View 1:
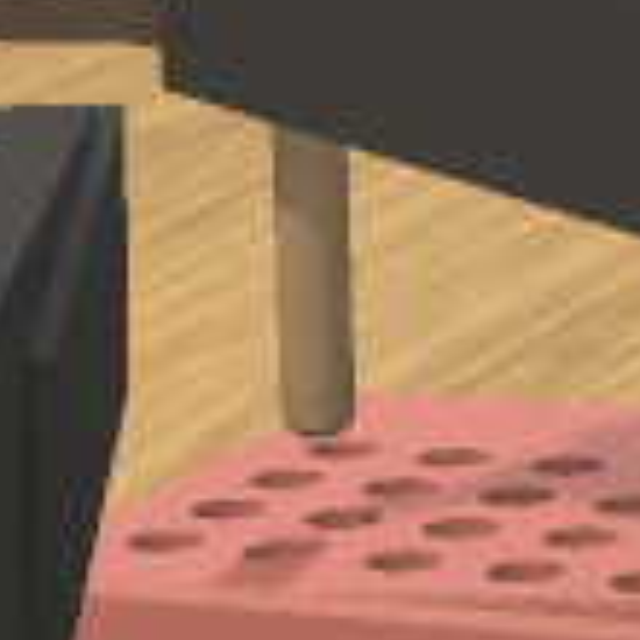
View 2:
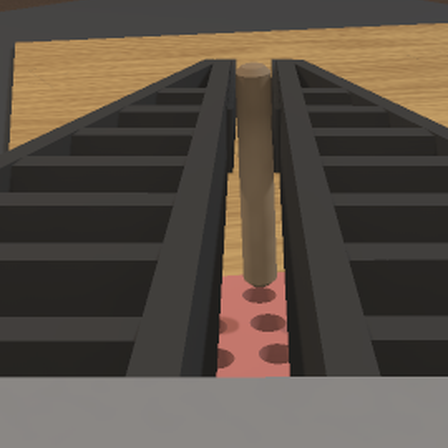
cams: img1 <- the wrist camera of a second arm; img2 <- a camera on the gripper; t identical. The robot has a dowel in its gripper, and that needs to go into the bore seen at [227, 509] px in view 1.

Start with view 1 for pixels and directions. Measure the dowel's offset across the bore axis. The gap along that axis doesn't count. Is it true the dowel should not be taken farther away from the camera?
No

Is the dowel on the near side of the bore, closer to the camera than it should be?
Yes

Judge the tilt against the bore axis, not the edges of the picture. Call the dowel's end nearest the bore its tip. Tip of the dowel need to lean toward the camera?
Yes

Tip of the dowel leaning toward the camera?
No

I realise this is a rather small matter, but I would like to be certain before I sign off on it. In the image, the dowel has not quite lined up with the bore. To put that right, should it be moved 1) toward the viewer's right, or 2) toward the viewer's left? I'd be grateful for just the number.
2
